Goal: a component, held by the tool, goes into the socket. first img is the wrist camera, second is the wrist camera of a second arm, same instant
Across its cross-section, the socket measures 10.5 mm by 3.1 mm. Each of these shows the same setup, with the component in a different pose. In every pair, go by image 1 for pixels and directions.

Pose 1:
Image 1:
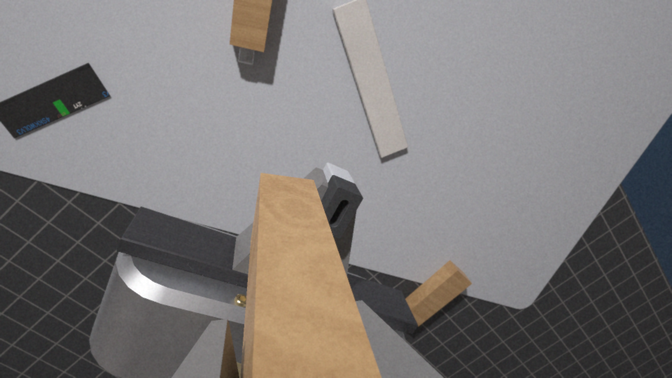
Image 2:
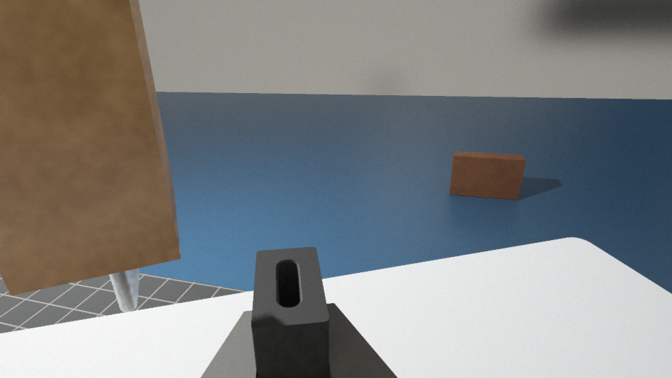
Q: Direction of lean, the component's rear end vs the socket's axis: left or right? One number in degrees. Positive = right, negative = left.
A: -0.4
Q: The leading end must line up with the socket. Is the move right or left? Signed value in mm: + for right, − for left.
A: 16.8

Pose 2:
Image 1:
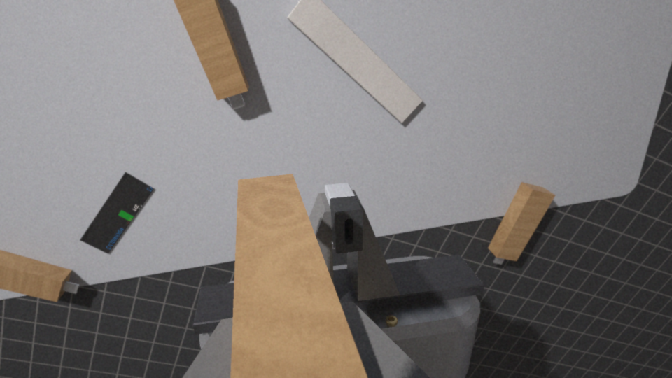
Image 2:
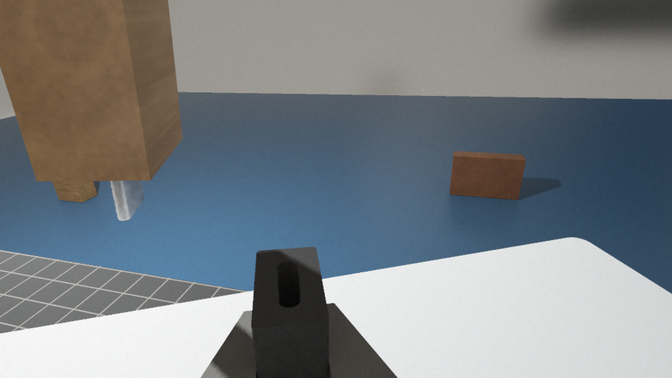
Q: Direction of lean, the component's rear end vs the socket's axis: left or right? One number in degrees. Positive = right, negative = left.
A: 2.7
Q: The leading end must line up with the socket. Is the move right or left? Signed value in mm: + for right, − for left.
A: 23.2

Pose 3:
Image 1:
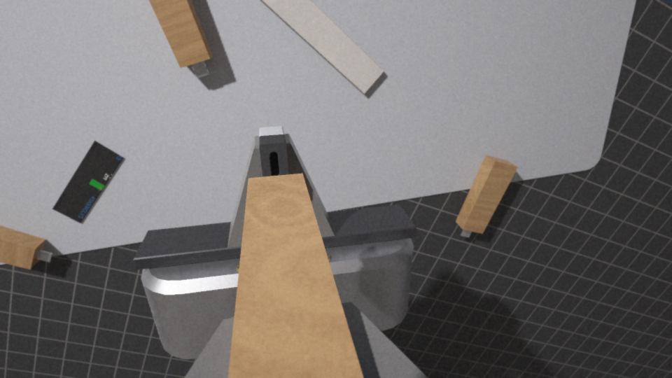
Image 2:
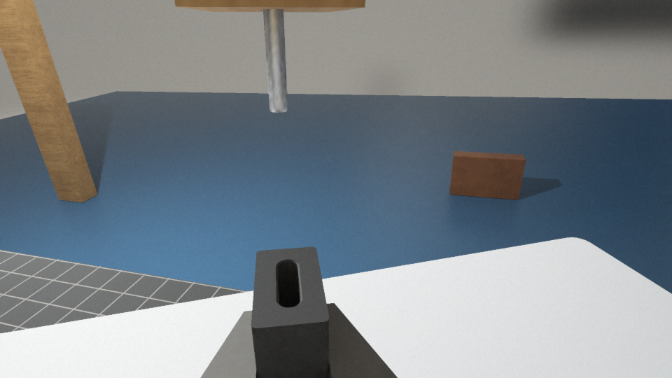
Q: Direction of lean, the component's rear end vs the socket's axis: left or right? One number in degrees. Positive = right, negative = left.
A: 0.0
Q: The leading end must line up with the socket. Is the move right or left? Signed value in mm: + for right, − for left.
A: 0.0

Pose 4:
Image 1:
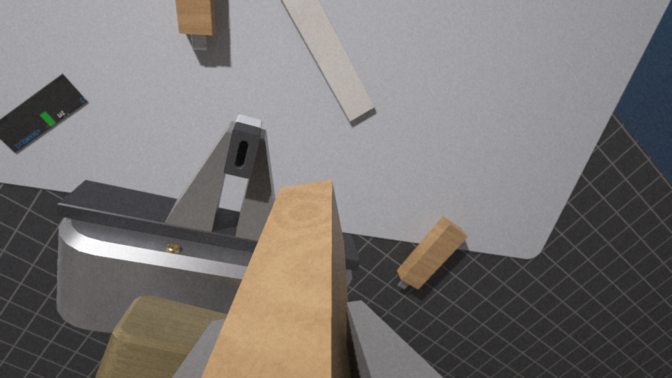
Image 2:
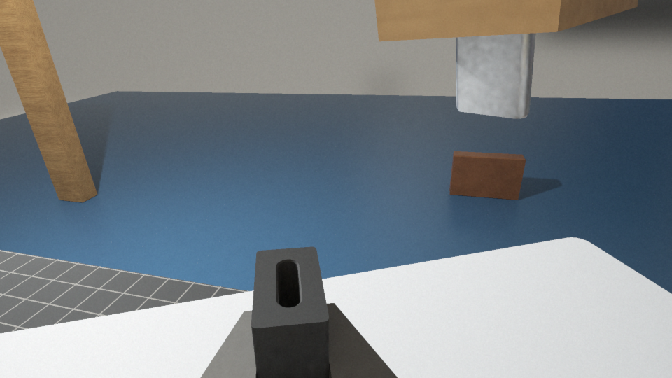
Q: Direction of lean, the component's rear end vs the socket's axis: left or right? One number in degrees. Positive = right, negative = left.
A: -8.5
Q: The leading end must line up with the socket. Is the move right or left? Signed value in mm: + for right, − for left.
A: -24.3
